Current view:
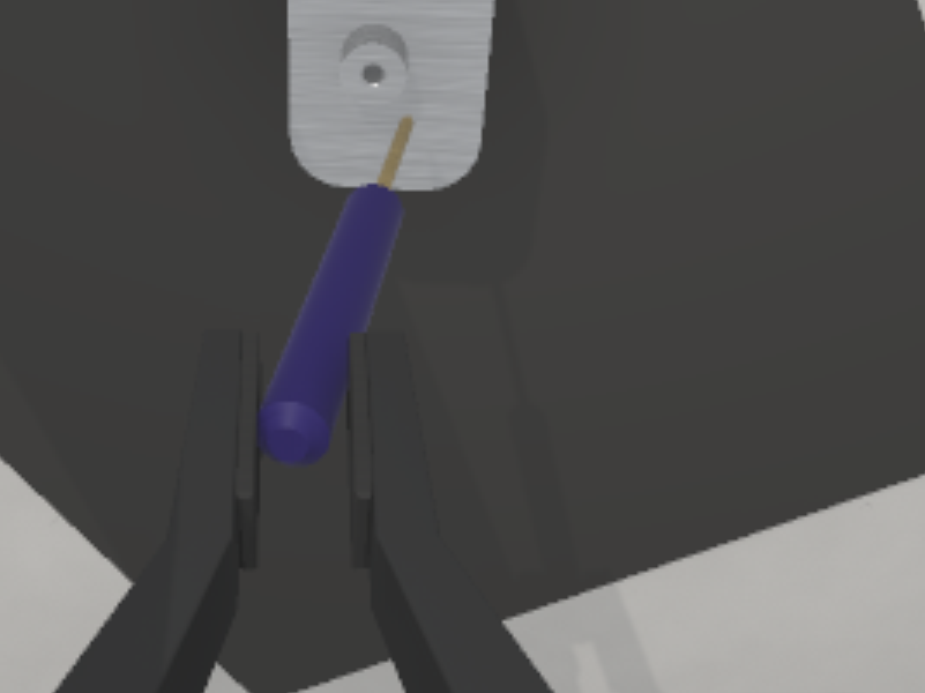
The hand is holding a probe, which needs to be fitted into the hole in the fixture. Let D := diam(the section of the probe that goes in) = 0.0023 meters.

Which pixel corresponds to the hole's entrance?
[373, 75]
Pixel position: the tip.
[409, 116]
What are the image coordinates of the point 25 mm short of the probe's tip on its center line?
[387, 174]
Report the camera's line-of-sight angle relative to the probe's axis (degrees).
22
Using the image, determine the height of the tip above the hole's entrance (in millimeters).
2.4
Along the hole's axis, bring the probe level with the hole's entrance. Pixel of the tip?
[409, 109]
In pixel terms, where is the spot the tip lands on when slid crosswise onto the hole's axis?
[372, 82]
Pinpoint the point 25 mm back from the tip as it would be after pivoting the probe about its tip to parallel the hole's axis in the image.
[406, 195]
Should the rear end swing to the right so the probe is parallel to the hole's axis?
Yes
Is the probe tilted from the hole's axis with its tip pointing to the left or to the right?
Right
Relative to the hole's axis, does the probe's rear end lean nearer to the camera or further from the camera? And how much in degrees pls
7° nearer
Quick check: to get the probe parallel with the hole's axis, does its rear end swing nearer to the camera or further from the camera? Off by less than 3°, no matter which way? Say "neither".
Further
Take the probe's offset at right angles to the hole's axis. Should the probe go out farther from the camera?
No
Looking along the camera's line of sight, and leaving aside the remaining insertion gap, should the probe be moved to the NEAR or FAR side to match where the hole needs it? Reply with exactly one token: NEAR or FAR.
NEAR
